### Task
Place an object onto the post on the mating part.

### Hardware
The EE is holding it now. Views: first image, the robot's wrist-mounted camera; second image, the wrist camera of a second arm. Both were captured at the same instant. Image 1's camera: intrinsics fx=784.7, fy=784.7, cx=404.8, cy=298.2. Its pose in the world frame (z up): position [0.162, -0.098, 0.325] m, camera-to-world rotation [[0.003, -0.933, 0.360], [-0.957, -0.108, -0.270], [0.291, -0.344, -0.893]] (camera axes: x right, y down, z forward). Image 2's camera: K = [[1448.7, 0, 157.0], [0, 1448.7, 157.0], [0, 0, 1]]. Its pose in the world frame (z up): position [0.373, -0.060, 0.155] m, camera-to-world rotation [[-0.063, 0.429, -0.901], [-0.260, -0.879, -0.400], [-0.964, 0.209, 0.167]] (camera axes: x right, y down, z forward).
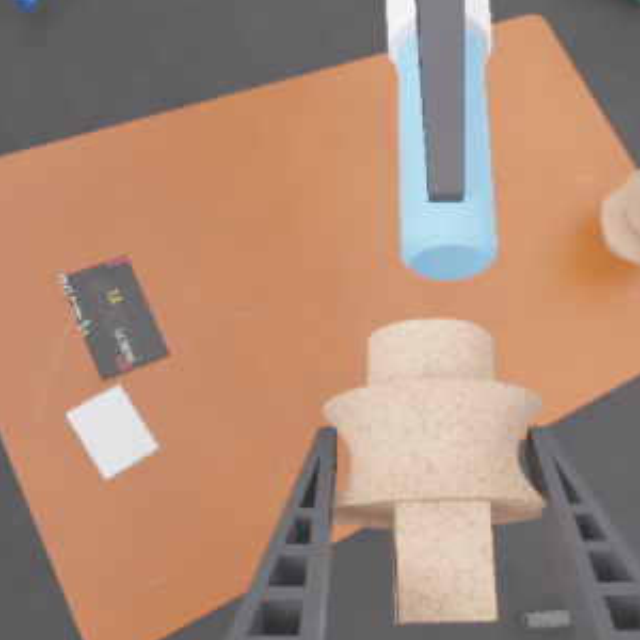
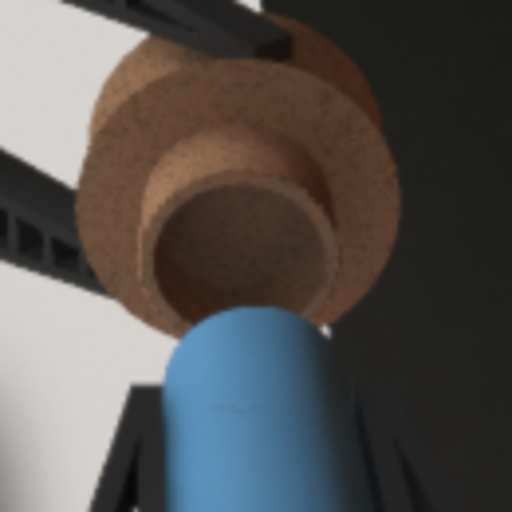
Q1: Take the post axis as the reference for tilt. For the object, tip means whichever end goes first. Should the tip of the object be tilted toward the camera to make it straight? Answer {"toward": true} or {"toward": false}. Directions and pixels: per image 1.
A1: {"toward": false}
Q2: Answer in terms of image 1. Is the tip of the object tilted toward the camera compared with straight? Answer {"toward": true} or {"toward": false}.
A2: {"toward": true}
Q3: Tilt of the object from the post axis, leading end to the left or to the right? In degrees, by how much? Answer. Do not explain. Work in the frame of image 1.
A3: 0°
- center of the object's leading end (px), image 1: (429, 340)
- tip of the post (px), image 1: (449, 263)
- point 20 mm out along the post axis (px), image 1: (452, 348)
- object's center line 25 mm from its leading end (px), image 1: (434, 460)
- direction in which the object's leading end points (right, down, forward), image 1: [-0.02, -0.92, 0.39]
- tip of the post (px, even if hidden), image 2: (253, 375)
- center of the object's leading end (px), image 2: (238, 262)
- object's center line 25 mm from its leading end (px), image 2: (235, 179)
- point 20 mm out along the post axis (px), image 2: (244, 290)
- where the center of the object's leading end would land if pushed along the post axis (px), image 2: (247, 340)
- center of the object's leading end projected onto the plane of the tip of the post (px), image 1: (427, 261)
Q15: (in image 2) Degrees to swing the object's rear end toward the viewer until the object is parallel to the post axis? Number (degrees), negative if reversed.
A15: +1
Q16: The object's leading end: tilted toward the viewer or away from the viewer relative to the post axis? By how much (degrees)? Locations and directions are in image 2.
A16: 1° toward
